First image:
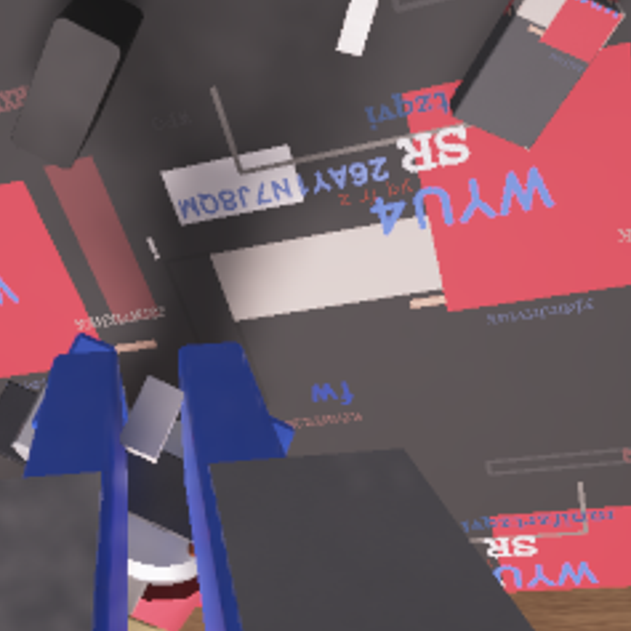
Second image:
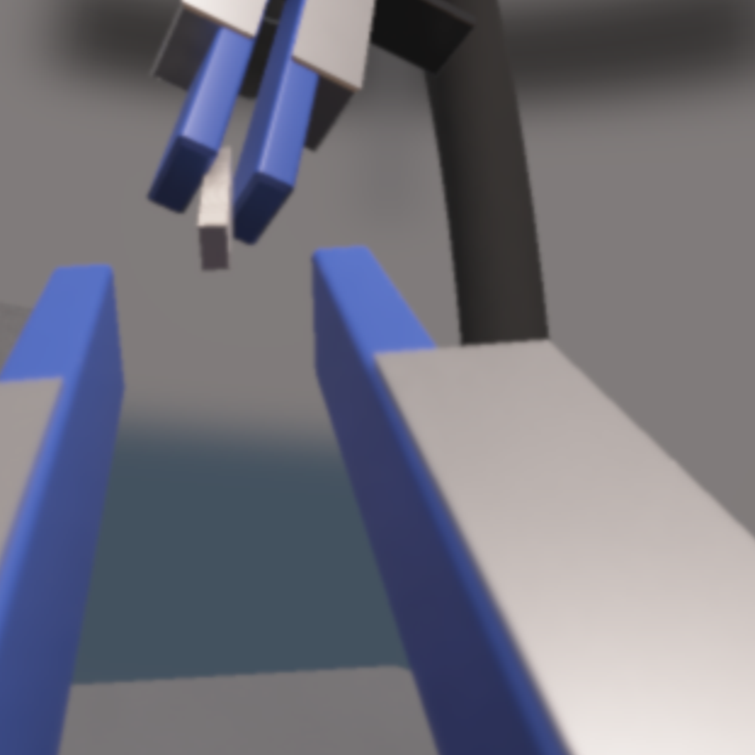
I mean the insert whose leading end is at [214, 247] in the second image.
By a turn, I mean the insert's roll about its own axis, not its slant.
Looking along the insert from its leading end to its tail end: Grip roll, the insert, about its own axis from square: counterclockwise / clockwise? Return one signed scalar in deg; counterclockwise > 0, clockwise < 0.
29
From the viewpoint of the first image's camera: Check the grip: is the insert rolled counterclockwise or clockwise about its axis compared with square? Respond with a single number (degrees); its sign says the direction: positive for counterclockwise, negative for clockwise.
-29
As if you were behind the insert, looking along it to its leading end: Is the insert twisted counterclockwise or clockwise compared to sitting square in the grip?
clockwise
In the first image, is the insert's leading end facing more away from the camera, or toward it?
away
